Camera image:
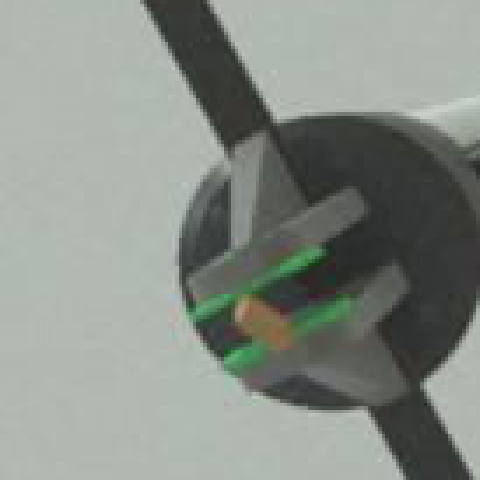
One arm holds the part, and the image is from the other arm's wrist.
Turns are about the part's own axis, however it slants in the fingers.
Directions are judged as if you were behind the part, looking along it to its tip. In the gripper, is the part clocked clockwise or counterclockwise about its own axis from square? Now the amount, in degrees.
clockwise, 26 degrees

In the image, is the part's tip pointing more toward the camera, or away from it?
toward
